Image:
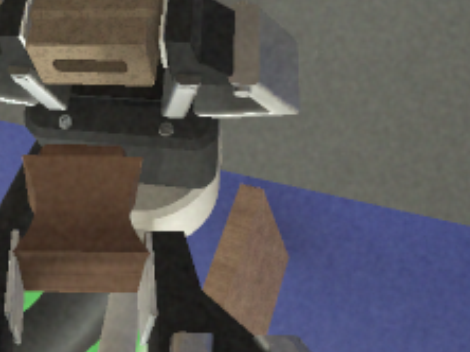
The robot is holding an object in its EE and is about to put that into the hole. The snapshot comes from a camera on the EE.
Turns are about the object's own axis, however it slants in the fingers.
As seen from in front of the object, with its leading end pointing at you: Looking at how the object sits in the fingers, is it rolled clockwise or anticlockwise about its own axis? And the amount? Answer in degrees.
0.0°
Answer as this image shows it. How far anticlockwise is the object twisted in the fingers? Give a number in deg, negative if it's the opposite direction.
0.0
